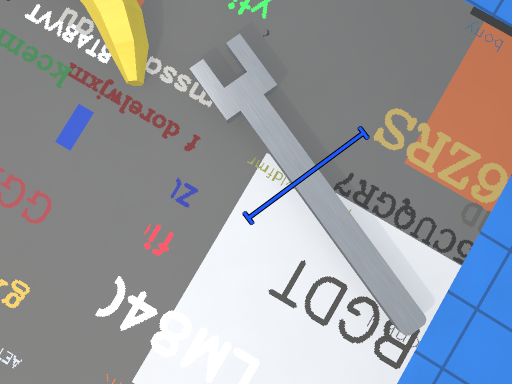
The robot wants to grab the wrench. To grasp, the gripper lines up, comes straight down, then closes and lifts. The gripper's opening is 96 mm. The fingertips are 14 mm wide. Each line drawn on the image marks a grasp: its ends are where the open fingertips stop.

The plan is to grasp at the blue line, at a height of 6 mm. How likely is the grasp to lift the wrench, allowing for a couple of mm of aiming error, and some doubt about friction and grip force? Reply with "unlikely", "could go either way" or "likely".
likely
